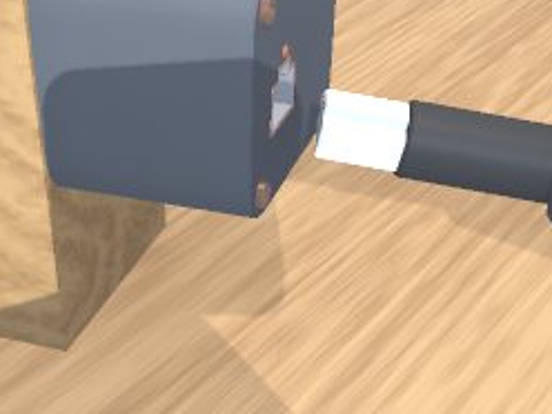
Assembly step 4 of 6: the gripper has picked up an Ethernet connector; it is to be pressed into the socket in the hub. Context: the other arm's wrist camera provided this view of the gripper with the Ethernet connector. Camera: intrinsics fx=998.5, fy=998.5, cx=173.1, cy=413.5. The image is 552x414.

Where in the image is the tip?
[319, 123]
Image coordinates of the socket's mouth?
[282, 98]
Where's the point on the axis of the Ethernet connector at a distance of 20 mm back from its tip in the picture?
[428, 142]
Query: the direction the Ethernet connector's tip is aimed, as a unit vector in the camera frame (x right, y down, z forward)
[-0.98, -0.18, 0.01]
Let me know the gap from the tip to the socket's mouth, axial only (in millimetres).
7.1
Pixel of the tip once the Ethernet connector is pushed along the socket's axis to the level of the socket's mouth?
[282, 118]
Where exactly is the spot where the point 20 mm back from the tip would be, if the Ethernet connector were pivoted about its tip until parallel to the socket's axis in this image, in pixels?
[430, 137]
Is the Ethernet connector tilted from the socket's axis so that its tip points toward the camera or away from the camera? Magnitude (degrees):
17 degrees toward
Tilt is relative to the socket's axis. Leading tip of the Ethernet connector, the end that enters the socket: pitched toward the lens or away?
Toward the lens
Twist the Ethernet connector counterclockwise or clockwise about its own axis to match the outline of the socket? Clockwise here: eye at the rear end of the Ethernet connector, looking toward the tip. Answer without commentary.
Clockwise
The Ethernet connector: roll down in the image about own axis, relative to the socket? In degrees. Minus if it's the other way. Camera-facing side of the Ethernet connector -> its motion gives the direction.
8
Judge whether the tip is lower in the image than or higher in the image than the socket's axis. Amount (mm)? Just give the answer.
3.4 mm lower
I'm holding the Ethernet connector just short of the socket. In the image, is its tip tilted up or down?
Up
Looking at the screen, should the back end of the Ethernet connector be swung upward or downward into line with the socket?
upward
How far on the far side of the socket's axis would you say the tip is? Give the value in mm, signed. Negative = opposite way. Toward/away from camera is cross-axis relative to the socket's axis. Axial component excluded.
1.5
